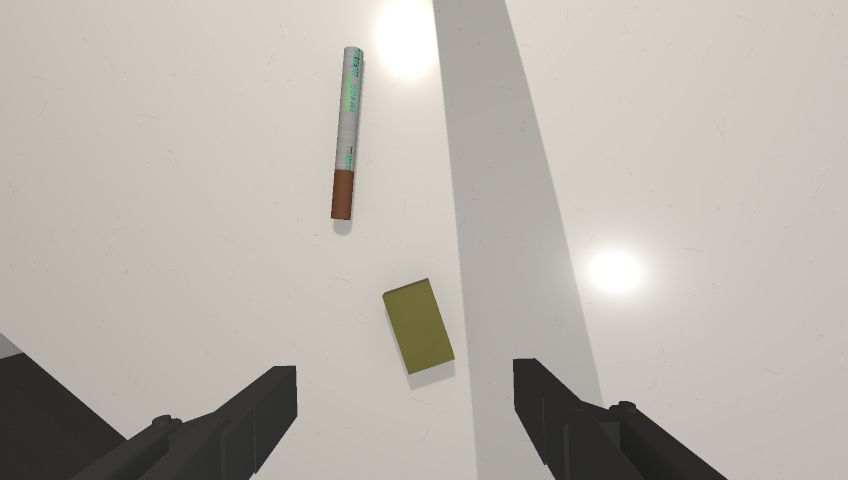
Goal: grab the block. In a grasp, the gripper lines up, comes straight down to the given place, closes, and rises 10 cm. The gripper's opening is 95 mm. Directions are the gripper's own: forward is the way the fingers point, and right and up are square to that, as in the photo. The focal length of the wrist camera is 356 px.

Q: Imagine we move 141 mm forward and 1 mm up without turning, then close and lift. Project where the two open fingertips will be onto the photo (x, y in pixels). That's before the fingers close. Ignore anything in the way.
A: [356, 318] and [470, 314]

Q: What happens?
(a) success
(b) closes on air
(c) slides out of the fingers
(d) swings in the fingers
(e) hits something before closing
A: a
